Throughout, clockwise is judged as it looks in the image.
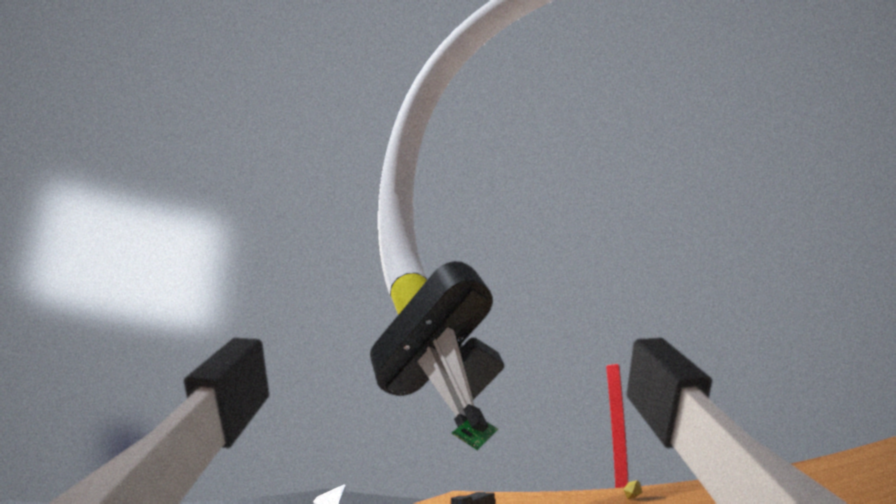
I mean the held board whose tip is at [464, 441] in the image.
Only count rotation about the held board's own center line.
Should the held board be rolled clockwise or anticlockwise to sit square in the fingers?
clockwise
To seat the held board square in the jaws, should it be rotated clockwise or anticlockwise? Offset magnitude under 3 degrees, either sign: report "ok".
clockwise
